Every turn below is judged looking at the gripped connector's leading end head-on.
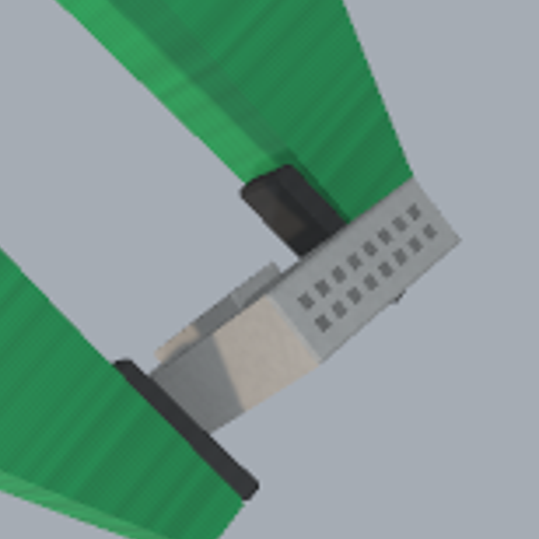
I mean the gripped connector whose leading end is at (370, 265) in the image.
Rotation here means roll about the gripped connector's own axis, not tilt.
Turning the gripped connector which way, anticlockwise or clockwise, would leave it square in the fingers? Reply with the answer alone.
anticlockwise
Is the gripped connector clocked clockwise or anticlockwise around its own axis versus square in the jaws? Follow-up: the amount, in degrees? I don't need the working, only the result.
clockwise, 11.9 degrees
